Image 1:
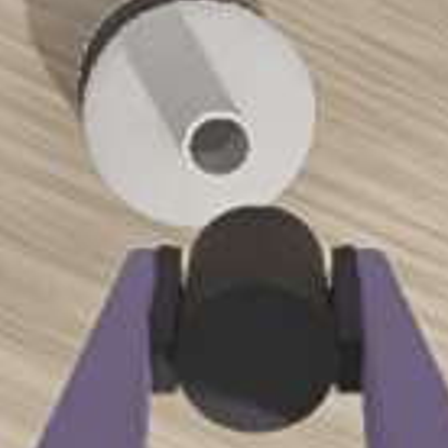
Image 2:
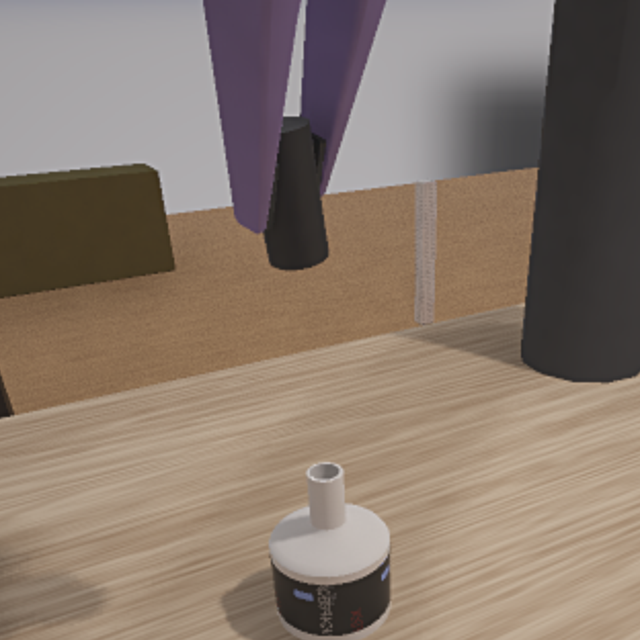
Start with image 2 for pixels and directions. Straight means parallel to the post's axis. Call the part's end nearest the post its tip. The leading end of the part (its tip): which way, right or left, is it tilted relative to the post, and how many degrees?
Right, 5°

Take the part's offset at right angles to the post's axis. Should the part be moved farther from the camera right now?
Yes

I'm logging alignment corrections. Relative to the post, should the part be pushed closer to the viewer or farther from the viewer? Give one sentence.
It should be pushed farther from the viewer.

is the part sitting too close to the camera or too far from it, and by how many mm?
too close to the camera, 3.2 mm

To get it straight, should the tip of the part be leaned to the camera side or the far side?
Lean it 7° to the camera side.

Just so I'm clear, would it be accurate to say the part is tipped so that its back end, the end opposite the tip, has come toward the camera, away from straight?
Yes

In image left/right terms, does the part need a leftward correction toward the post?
No

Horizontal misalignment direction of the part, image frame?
left
